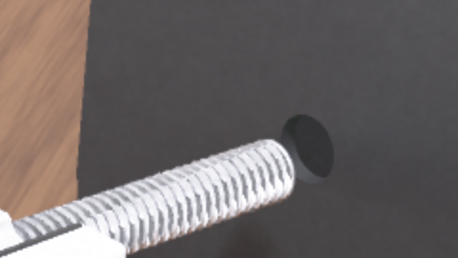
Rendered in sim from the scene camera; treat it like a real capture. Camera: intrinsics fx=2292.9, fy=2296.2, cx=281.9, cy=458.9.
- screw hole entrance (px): (307, 148)
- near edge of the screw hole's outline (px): (331, 140)
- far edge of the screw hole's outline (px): (283, 157)
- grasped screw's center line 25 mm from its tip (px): (118, 222)
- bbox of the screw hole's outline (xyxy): [280, 114, 333, 183]
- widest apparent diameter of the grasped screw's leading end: 63 px
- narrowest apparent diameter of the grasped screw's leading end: 40 px
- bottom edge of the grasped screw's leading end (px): (284, 199)
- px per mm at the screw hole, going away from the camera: 5.8
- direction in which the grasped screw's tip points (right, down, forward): [0.72, -0.32, 0.62]
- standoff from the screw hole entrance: 7 mm
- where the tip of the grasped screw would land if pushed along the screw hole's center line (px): (313, 155)
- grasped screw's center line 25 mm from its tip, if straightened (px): (131, 222)
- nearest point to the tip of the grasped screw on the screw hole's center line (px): (267, 163)

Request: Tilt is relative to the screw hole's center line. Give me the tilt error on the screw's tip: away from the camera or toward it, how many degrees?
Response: Toward the camera, 5°

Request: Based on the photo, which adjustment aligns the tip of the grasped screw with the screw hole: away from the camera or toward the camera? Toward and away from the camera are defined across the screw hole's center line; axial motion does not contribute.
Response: away
